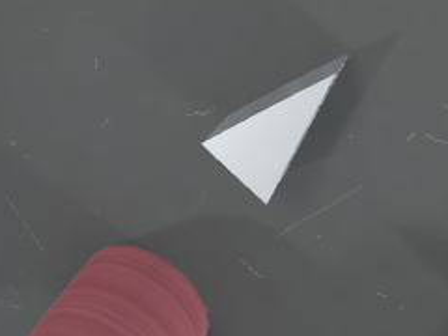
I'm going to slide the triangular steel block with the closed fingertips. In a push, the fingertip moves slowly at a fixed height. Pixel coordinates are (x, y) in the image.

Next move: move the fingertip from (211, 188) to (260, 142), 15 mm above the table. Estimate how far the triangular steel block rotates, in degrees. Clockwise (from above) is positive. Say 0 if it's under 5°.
0
